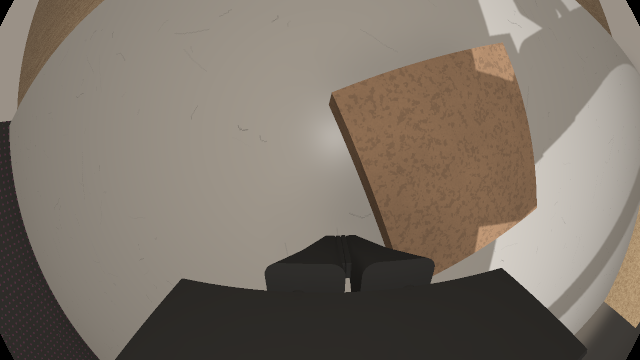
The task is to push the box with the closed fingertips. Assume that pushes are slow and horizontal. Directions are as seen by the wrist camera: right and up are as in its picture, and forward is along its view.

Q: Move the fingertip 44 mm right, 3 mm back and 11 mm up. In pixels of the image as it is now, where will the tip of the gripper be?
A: (419, 219)

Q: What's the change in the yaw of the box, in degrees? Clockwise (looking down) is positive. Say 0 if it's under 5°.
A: -24

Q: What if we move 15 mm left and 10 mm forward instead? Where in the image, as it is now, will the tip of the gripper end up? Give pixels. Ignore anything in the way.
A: (313, 237)
